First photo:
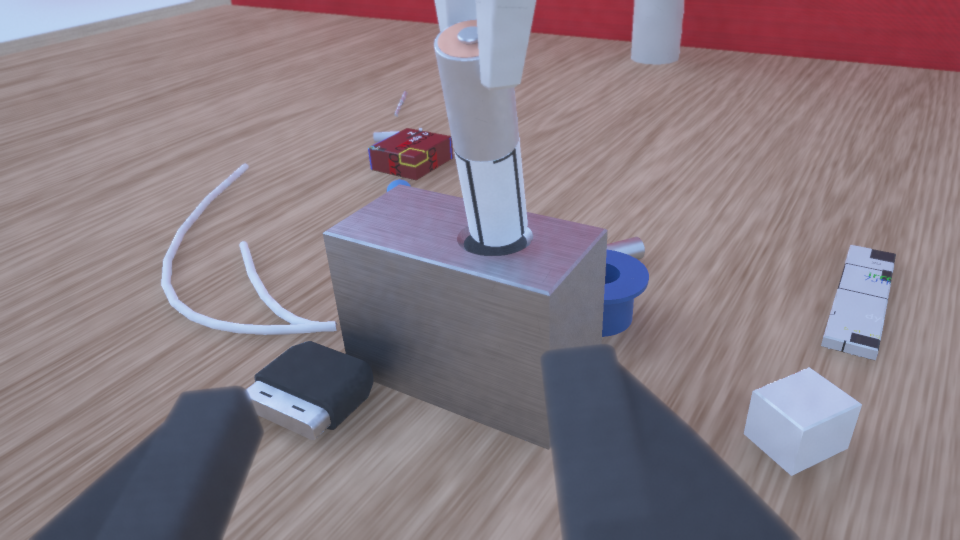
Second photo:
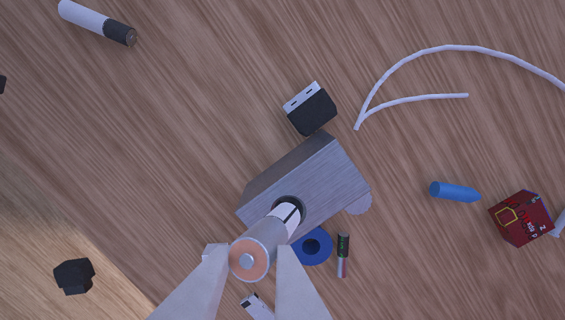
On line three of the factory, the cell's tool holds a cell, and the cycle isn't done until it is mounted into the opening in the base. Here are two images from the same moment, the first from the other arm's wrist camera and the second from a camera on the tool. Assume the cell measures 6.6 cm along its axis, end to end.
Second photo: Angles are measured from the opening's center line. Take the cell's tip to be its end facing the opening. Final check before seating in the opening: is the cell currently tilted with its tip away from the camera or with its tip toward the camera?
It is tilted with its tip 12° away from the camera.
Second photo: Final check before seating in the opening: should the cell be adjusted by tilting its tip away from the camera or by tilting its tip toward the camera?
It should be adjusted by tilting its tip 12° toward the camera.
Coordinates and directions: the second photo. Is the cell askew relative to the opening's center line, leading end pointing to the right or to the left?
Right
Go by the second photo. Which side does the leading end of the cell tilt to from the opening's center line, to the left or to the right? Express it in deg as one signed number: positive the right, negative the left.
14
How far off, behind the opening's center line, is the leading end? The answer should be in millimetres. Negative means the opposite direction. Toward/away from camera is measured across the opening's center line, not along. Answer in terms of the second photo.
0.7
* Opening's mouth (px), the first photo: (495, 236)
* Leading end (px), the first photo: (498, 225)
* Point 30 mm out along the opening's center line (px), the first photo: (491, 147)
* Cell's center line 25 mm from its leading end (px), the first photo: (489, 164)
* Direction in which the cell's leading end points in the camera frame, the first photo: [0.12, 0.65, 0.75]
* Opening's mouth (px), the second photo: (288, 212)
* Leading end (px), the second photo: (286, 216)
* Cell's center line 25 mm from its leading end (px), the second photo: (275, 228)
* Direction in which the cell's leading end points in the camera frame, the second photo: [0.26, -0.05, 0.97]
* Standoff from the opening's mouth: 4.4 mm
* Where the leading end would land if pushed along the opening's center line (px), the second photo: (286, 213)
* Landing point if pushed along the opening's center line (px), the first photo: (498, 238)
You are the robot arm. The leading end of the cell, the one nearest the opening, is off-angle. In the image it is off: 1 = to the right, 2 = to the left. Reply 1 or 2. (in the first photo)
1
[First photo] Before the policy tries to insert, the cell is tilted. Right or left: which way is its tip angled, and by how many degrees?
Right, 4 degrees
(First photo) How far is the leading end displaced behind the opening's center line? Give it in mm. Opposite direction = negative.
-0.9
